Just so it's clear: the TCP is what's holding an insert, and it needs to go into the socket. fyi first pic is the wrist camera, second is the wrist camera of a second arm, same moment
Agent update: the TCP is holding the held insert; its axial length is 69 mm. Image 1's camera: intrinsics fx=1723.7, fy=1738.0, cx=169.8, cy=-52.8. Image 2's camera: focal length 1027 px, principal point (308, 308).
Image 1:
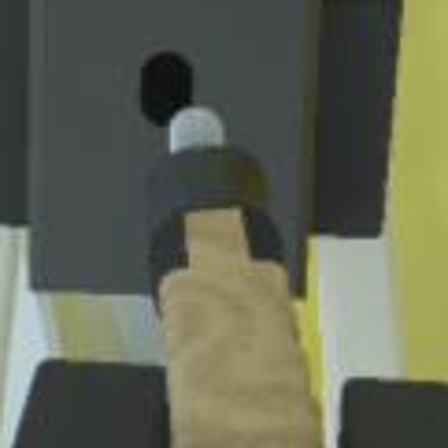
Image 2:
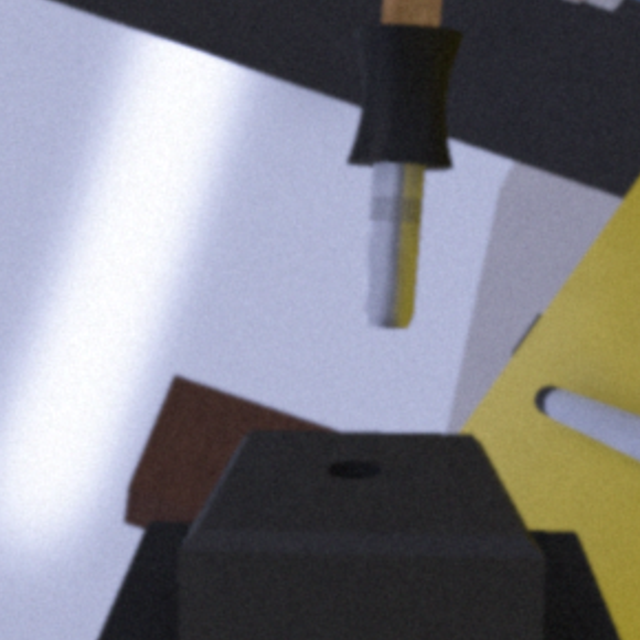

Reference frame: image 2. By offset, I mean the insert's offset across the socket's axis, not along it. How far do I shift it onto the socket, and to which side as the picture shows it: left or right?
3.1 mm to the left

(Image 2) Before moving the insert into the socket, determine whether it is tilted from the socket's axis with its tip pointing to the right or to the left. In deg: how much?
3 deg left

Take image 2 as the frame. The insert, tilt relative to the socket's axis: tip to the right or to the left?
left

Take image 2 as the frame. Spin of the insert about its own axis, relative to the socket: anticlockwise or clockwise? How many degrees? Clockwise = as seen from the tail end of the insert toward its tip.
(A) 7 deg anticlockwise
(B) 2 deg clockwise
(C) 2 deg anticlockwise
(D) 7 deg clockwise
A
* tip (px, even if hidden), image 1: (196, 141)
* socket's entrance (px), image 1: (166, 89)
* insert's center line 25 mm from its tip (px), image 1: (214, 250)
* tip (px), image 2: (386, 325)
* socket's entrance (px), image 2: (354, 469)
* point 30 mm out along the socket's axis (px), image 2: (358, 175)
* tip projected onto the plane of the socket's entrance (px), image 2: (384, 469)
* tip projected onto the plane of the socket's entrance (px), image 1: (197, 89)
